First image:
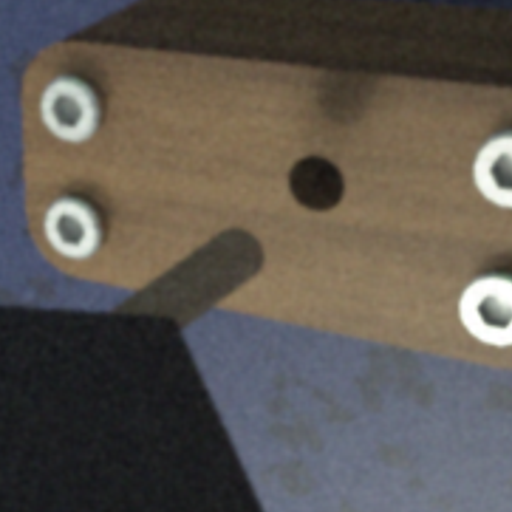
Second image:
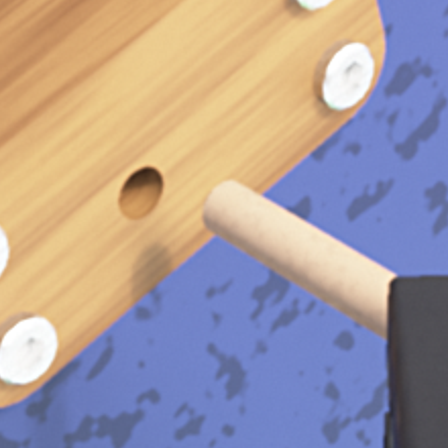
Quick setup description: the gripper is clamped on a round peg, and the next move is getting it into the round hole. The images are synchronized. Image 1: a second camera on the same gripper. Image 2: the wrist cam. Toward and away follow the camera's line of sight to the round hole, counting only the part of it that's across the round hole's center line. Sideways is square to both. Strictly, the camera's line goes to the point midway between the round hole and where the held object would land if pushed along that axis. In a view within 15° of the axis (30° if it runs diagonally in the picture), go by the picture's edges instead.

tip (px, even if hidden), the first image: (241, 251)
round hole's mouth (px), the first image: (316, 183)
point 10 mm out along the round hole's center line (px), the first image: (249, 231)
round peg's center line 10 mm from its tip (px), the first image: (169, 303)
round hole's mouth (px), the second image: (141, 193)
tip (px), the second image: (219, 204)
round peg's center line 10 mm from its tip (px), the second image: (315, 262)
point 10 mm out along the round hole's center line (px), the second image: (228, 247)
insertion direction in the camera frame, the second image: [-0.67, -0.47, 0.57]
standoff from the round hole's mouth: 8.4 mm
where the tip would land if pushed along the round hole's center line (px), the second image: (145, 159)
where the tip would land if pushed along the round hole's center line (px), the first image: (297, 210)
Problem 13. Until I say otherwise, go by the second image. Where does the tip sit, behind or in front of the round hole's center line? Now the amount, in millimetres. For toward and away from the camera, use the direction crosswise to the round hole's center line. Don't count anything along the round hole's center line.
in front, 1.5 mm
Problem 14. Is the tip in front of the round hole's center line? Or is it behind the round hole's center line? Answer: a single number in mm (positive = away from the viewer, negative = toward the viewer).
-1.5
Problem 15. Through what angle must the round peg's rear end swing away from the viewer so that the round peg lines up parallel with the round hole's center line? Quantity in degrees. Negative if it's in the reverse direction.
0
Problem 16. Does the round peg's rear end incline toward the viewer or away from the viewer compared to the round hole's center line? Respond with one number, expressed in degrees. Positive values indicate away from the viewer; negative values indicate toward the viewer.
0
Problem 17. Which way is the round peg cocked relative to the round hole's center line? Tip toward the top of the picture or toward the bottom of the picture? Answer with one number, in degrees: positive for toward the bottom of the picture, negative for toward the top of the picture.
0
